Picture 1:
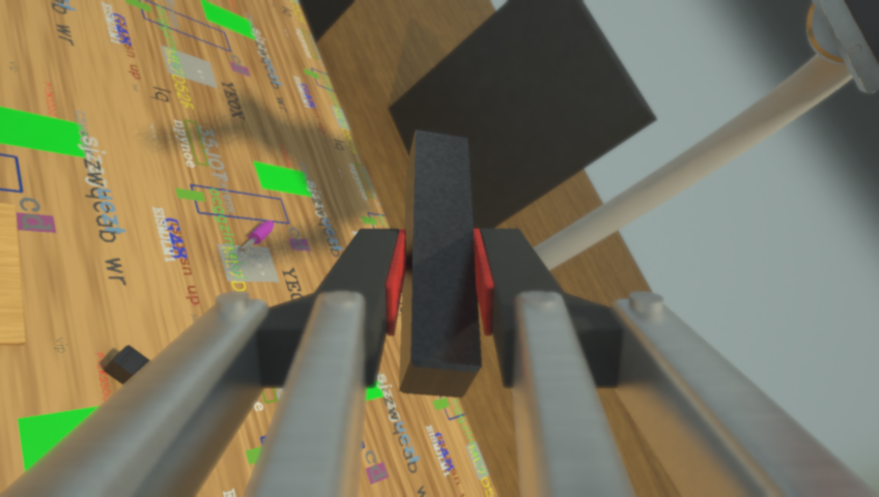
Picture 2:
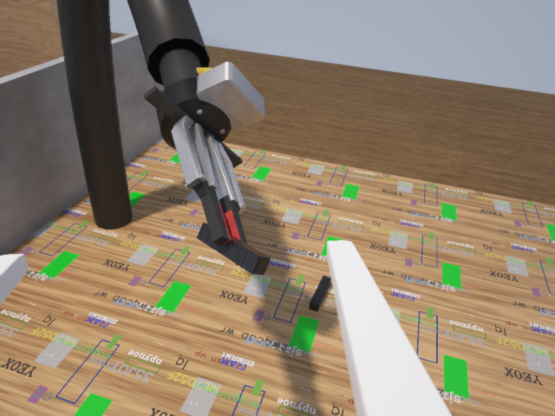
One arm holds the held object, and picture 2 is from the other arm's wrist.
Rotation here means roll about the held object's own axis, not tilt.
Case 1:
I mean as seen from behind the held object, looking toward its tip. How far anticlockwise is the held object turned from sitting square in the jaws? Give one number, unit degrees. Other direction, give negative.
-12

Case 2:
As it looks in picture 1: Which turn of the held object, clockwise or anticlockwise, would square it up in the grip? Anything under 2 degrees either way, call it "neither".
Anticlockwise

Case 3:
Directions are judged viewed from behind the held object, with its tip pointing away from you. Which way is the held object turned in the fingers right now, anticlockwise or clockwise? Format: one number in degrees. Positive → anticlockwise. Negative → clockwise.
-12

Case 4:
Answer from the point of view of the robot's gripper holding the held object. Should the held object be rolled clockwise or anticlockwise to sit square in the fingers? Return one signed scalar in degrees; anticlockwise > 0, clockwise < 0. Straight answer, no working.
12
